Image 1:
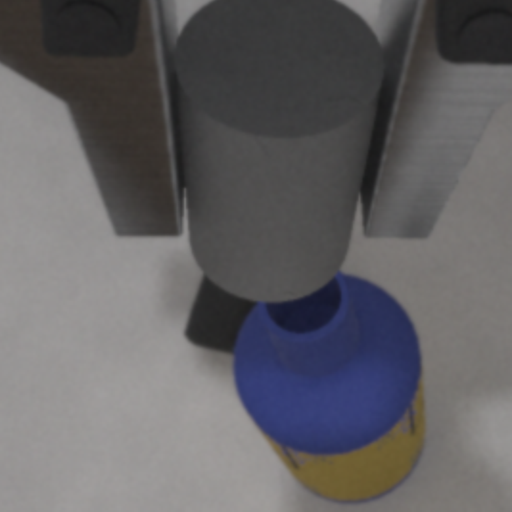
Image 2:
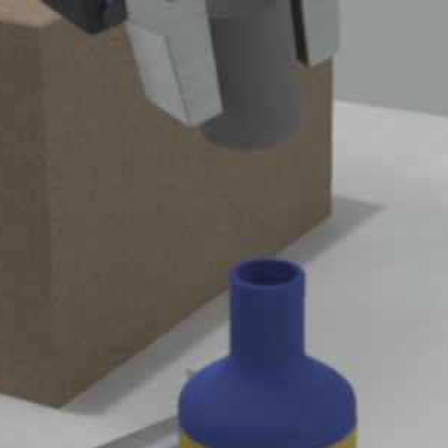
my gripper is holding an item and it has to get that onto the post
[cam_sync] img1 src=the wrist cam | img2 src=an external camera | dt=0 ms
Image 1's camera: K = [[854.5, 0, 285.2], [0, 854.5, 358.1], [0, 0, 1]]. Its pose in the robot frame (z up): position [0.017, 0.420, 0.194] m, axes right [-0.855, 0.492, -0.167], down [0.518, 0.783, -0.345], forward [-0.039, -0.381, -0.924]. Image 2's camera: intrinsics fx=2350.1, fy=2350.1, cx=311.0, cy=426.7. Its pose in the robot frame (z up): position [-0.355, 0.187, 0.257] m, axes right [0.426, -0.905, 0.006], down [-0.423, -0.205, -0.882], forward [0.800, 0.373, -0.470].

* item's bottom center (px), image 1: [269, 234]
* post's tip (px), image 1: [303, 297]
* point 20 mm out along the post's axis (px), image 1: [280, 235]
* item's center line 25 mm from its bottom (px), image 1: [278, 78]
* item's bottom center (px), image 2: [251, 121]
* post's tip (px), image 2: [267, 272]
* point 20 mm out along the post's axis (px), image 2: [266, 172]
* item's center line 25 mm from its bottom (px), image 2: [234, 2]
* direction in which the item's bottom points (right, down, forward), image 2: [0.10, 0.75, 0.65]
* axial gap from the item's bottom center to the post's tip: 28.6 mm
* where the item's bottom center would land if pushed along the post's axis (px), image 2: [252, 264]
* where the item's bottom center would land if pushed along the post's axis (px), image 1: [304, 325]
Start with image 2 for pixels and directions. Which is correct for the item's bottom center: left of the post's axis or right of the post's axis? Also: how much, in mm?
left, 2.7 mm
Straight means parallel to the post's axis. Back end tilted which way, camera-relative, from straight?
Toward the camera.
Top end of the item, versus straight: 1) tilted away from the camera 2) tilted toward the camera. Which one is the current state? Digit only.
2
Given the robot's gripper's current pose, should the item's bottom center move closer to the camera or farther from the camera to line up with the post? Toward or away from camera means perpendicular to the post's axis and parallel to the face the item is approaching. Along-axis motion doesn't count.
closer
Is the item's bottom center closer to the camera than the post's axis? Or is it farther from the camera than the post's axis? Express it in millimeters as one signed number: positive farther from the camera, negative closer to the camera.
+3.7
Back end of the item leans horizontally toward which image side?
Left
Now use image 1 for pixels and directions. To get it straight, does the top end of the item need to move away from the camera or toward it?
Toward
